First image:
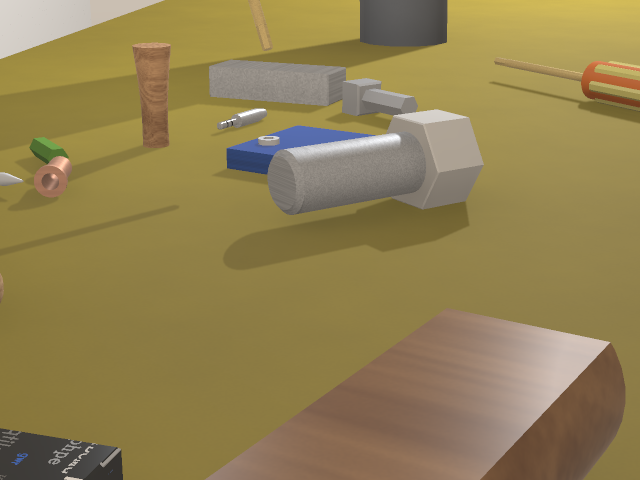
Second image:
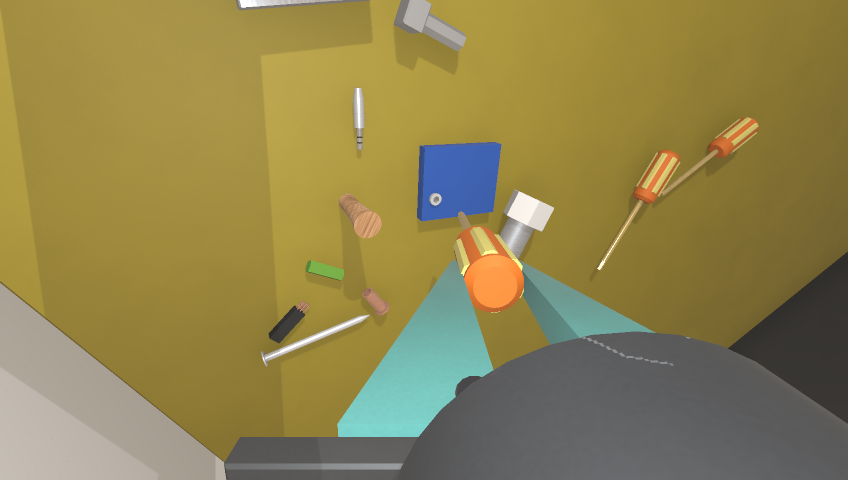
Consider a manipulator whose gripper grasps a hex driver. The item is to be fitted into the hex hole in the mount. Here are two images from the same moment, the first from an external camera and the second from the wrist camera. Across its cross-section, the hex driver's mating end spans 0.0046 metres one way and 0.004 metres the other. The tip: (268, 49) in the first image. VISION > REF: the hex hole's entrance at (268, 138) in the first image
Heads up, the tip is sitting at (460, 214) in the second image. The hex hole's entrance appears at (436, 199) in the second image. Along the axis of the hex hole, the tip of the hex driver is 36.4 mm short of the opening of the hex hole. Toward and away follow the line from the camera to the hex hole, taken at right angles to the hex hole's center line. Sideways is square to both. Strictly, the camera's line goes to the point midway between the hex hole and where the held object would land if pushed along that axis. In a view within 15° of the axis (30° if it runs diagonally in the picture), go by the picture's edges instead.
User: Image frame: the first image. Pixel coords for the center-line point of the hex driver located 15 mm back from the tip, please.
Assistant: (257, 14)

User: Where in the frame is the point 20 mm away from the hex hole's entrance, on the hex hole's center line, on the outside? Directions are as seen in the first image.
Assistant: (267, 90)

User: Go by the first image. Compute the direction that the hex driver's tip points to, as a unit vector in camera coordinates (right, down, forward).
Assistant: [0.28, 0.96, -0.09]

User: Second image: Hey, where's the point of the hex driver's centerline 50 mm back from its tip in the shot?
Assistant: (469, 232)

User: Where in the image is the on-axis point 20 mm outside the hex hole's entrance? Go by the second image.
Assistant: (449, 208)

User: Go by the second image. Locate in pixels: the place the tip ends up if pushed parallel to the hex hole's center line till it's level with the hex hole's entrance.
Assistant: (435, 197)

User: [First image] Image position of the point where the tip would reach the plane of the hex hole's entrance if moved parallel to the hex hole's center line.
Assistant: (269, 137)

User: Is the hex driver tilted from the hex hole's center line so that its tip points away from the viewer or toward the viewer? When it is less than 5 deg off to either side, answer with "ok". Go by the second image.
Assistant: Away

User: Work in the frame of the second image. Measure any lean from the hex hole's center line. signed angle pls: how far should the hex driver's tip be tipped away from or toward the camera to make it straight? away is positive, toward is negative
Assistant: -27°

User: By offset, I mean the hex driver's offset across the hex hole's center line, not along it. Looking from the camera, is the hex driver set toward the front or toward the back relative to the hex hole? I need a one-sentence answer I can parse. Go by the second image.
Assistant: It is set toward the front.

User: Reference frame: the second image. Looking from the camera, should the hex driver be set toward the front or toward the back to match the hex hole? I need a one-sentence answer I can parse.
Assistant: It should be set toward the back.

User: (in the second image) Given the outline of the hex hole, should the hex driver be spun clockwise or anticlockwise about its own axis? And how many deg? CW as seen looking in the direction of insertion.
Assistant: Unclear from this view: probably between 33 deg clockwise and 11 deg anticlockwise. A closer look or another angle would help.
